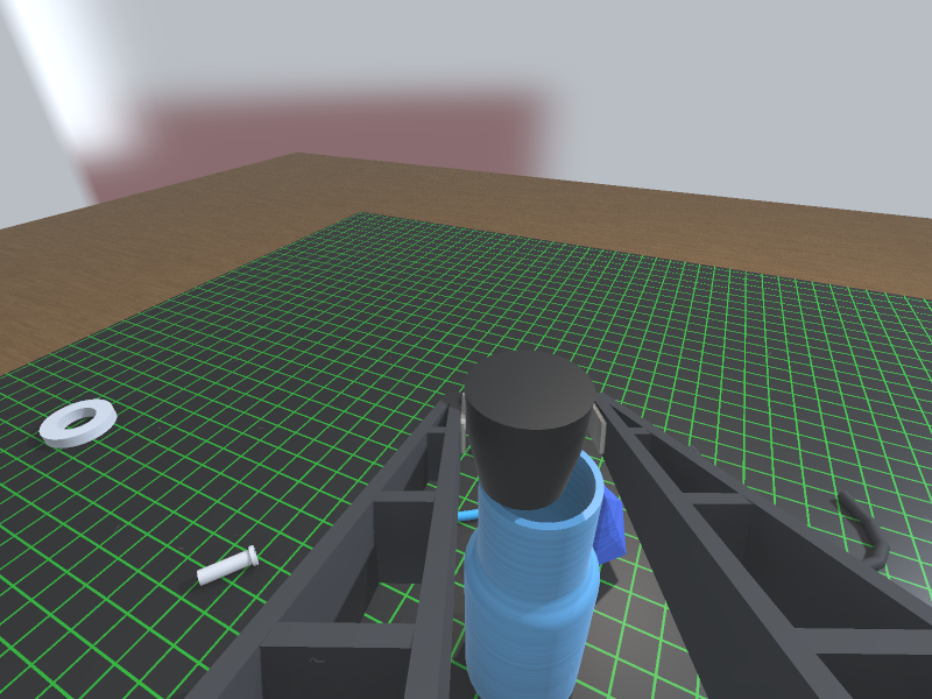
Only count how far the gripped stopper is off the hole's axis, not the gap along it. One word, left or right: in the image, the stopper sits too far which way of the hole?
left

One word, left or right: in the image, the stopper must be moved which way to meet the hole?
right

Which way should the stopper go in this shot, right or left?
It should go right.

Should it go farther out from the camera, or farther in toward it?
Farther out from the camera, 1.1 mm.

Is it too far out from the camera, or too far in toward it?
Too far in toward the camera, 1.1 mm.
